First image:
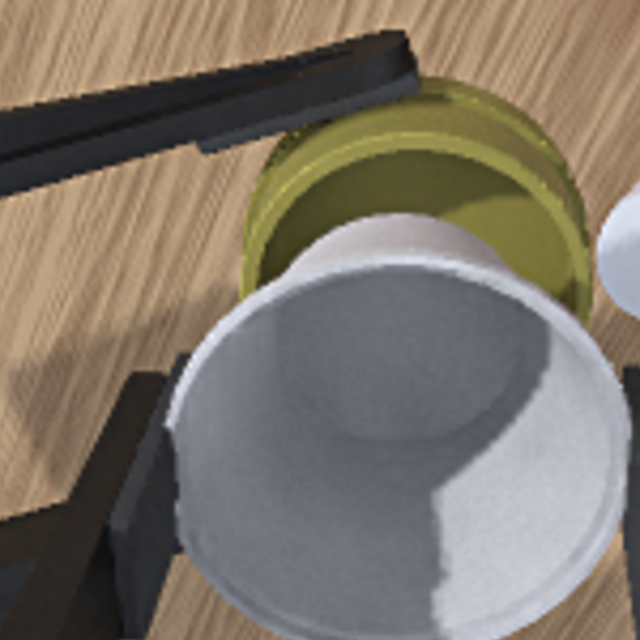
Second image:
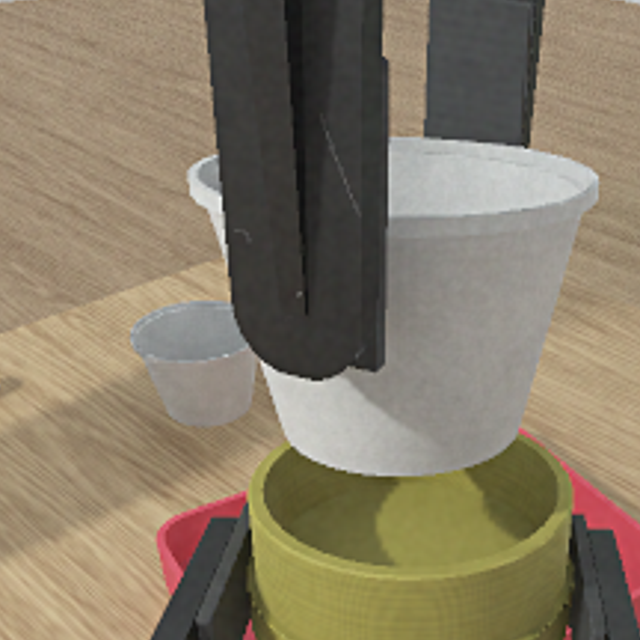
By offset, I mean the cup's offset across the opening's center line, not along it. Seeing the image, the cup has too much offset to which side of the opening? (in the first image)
The left

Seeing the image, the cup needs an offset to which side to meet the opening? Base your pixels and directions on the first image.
The right
